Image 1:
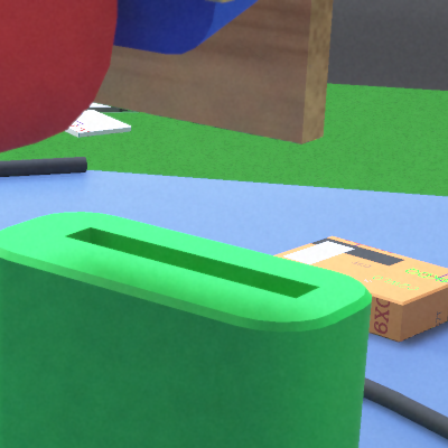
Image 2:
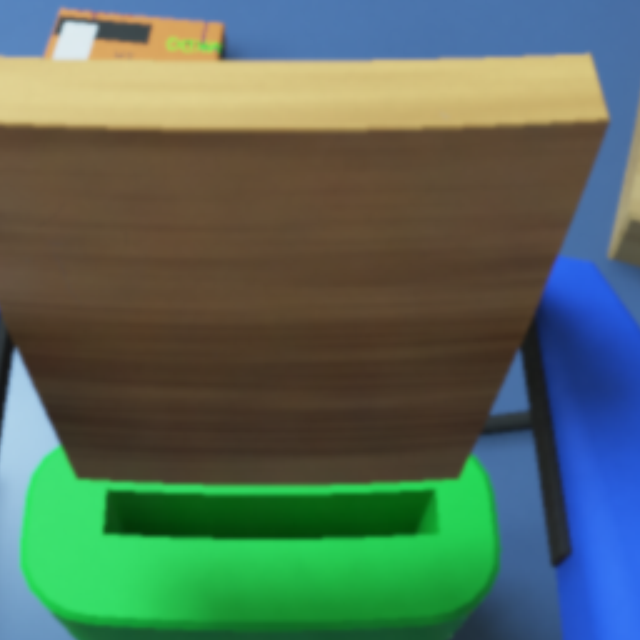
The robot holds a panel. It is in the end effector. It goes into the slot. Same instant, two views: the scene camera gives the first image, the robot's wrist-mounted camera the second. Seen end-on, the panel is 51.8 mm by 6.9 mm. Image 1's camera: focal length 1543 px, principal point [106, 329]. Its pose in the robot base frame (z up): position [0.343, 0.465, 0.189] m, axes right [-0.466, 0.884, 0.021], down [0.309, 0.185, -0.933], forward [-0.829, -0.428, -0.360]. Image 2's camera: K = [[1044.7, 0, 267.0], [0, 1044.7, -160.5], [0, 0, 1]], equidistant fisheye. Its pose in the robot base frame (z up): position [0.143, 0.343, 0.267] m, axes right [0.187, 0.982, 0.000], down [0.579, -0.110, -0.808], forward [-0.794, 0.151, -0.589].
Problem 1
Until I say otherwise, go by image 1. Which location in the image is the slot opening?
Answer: [186, 260]

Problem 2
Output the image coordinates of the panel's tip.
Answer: [189, 117]

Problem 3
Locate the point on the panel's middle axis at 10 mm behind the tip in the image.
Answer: [191, 61]

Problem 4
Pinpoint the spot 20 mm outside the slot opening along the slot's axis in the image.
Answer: [191, 156]

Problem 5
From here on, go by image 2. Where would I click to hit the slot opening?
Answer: [271, 516]

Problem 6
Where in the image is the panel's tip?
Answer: [267, 464]

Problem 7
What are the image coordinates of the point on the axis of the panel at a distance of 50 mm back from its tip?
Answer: [267, 296]

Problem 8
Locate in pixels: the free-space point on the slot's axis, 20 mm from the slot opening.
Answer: [271, 478]

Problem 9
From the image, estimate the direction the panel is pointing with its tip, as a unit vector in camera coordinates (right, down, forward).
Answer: [0.00, 0.81, 0.59]

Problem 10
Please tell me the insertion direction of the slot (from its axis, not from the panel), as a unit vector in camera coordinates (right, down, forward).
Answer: [0.00, 0.81, 0.59]

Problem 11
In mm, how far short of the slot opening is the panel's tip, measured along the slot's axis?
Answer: 27.2 mm

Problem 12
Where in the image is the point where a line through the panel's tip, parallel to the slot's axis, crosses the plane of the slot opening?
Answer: [267, 518]

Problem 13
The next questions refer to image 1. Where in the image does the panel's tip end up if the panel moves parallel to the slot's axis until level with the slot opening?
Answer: [183, 260]

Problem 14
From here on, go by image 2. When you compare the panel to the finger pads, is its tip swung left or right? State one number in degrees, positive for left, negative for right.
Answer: 0

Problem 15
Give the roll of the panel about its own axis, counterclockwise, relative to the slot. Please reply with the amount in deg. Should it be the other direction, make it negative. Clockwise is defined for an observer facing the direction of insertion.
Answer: 0

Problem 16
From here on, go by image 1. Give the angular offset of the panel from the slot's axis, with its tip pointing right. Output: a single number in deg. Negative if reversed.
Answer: 0
